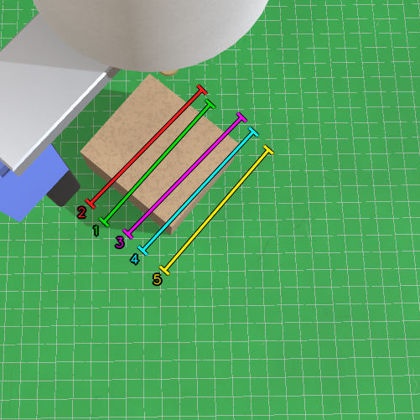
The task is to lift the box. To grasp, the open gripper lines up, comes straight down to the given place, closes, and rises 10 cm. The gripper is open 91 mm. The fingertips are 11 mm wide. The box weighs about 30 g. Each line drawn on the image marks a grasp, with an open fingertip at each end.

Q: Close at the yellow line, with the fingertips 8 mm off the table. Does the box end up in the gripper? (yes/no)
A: no
